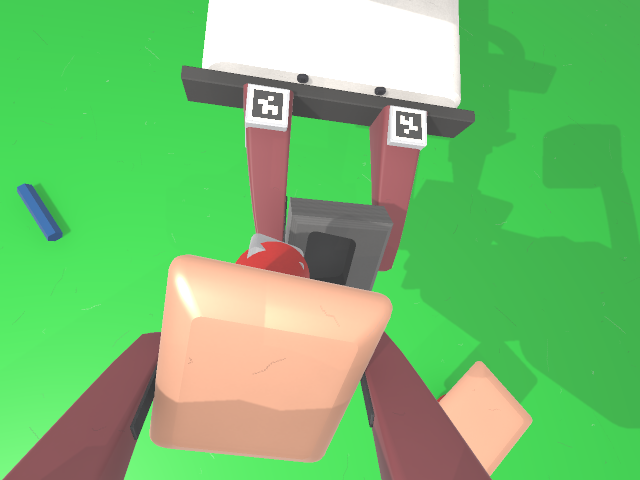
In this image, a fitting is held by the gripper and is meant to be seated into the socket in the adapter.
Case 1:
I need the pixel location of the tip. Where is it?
(270, 270)

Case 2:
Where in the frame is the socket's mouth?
(327, 263)

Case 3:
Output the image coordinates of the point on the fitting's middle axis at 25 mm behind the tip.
(266, 317)

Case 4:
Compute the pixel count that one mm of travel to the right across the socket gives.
2.5

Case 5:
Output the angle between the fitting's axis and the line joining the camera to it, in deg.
33

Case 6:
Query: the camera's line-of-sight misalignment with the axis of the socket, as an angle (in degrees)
39

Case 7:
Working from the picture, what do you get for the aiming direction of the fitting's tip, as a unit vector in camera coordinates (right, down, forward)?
[-0.07, -0.47, 0.88]

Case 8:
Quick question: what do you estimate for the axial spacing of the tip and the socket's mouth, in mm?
9

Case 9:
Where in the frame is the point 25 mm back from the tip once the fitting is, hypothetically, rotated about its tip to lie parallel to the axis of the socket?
(271, 323)

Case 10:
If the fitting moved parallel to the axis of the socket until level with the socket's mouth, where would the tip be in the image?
(270, 256)

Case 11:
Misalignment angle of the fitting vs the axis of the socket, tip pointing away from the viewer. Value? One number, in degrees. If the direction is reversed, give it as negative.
6

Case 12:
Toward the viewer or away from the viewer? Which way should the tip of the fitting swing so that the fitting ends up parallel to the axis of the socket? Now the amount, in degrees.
6 degrees toward

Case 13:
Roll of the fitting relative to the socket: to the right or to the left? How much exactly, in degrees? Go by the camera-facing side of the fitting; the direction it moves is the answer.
7 degrees right

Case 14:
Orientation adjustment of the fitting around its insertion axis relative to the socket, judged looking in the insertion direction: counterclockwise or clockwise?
counterclockwise

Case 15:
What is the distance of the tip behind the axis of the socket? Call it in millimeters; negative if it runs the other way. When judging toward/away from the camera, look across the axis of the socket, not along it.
-7
